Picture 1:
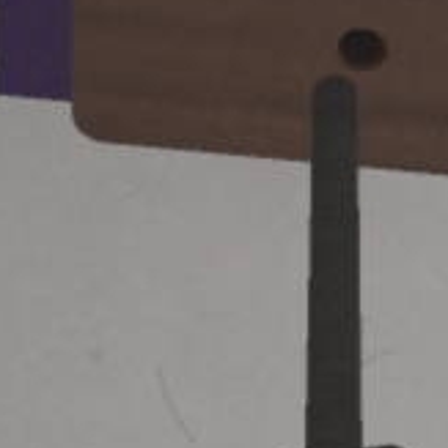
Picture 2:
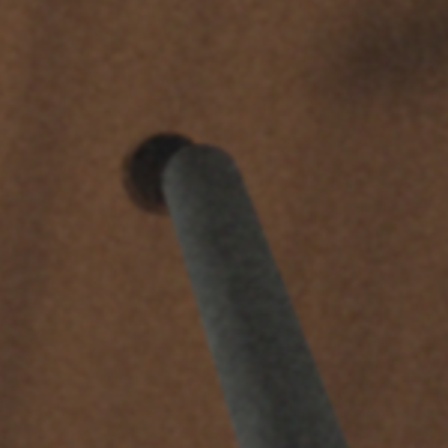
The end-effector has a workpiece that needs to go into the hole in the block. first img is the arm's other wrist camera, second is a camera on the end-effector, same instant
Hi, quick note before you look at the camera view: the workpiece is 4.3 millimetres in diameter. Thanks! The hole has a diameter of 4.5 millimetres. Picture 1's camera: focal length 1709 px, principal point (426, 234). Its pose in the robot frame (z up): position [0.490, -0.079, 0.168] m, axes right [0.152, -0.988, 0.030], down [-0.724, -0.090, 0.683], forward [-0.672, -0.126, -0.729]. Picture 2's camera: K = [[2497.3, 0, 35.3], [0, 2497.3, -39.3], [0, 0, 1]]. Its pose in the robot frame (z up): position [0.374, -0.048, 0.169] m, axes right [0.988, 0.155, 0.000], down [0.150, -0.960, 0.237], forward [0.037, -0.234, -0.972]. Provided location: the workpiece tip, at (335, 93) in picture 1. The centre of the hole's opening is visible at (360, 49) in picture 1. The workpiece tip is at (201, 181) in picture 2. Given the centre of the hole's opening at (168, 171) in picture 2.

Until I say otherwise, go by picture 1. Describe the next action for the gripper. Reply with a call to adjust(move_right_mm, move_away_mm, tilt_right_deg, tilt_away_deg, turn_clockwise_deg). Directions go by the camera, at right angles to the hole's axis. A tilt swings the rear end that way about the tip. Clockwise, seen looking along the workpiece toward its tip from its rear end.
adjust(2.4, 1.2, 0, 3, 0)
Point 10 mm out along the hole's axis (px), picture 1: (360, 113)
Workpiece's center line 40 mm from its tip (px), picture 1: (333, 396)
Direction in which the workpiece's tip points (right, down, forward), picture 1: [-0.04, -0.65, 0.76]
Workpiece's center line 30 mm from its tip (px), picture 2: (280, 412)
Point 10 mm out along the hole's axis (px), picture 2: (177, 231)
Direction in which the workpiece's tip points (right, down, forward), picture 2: [-0.05, -0.24, 0.97]
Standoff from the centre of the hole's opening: 9 mm
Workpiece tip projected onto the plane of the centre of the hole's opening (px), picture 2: (191, 132)
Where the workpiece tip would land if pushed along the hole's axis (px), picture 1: (335, 39)
